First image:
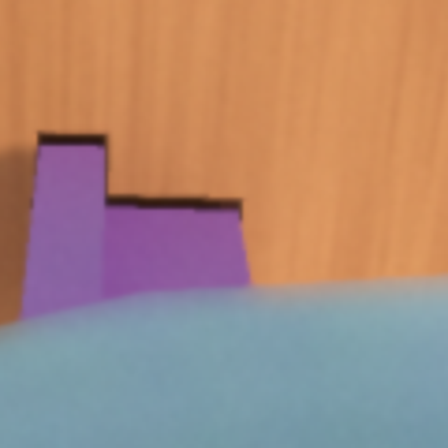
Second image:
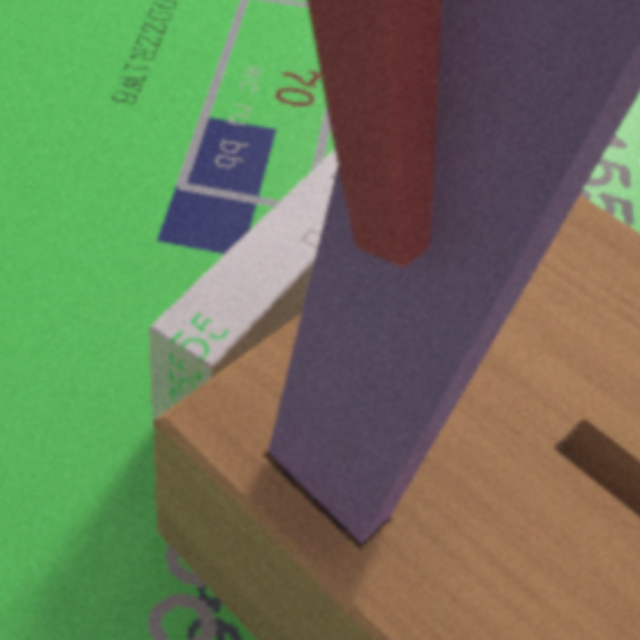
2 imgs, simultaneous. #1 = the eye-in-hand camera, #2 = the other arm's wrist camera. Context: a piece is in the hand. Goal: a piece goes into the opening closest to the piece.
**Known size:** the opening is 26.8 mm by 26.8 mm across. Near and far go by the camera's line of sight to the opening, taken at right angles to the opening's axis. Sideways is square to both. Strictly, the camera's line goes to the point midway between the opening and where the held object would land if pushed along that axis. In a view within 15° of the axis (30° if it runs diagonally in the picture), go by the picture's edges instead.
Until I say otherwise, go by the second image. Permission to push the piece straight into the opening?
Yes. It's lined up and straight, so push it straight in.
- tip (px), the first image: (136, 238)
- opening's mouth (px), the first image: (136, 234)
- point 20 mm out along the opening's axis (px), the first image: (140, 297)
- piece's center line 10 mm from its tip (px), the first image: (137, 270)
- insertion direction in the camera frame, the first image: [0.01, -0.50, 0.87]
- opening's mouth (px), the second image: (355, 461)
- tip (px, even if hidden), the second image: (356, 460)
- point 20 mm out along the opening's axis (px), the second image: (375, 409)
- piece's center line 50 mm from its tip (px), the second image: (422, 312)
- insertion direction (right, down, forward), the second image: [-0.04, 0.54, 0.84]
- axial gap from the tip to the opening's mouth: 1 mm
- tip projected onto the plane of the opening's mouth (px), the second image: (356, 461)
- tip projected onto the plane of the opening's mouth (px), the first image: (136, 236)
